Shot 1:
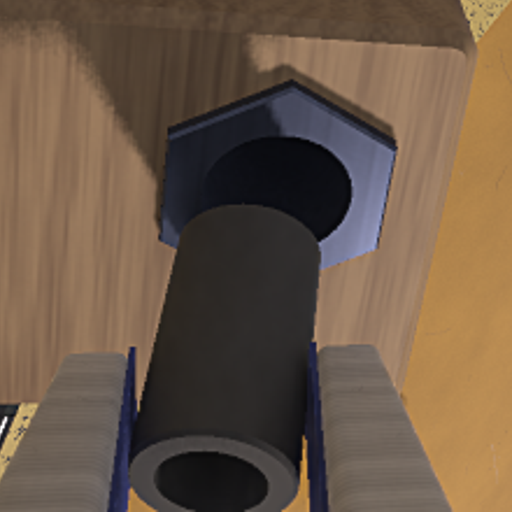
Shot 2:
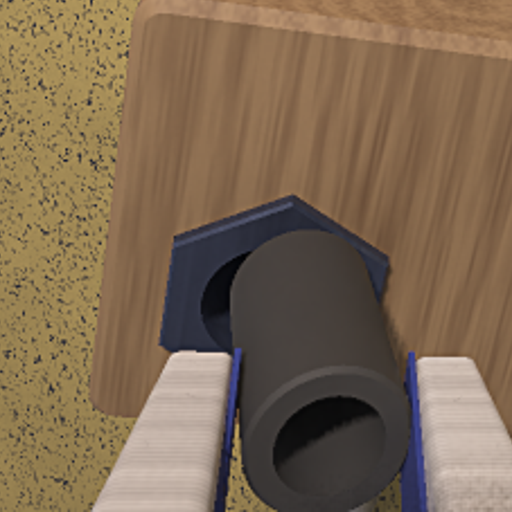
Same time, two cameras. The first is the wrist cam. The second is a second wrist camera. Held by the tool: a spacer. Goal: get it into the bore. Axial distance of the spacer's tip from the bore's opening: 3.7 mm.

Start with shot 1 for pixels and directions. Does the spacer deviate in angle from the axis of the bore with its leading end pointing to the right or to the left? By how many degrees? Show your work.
Leading end at (249, 253)
20 mm back along its center line: (222, 417)
If it were straight, that would be at (249, 400)
The difference has a component of 27.9 px to the left
At about 10.04 px/mm, that's 27.9 / 10.04 = 2.8 mm
Its tail end leans asin(2.8 / 20) = 8° that way, so its leading end points to the right
=> 8° right
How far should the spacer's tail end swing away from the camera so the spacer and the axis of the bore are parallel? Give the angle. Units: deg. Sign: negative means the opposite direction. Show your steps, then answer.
Leading end at (249, 253)
20 mm back along its center line: (222, 417)
If it were straight, that would be at (249, 400)
The difference has a component of 17.8 px further from the camera
At about 6.97 px/mm, that's 17.8 / 6.97 = 2.6 mm
Its tail end leans asin(2.6 / 20) = 7° that way, so its leading end points nearer to the camera
=> -7
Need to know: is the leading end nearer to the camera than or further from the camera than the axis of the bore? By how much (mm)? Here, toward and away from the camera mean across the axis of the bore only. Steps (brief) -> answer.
Shot 1: leading end at (249, 253), bore at (277, 196)
Shot 2: leading end at (300, 293), bore at (273, 306)
Let g be the gap along the axis, d the offset away from shot 1's camera, and s the offset to the right in shot 1
s ≈ -3.4 mm
In shot 1 it looks 6.2 mm out along the axis: 0.66 g + 0.75 d + 0.01 s = 6.2
In shot 2 it looks -1.6 mm out along the axis: 0.65 g - 0.76 d + 0.04 s = -1.6
Solving: g = 3.7 mm, d = 5.1 mm
=> 5.1 mm further
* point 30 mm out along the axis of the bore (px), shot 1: (284, 418)
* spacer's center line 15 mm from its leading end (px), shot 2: (315, 370)
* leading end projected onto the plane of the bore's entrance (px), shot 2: (301, 273)
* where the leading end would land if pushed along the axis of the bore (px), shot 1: (249, 231)
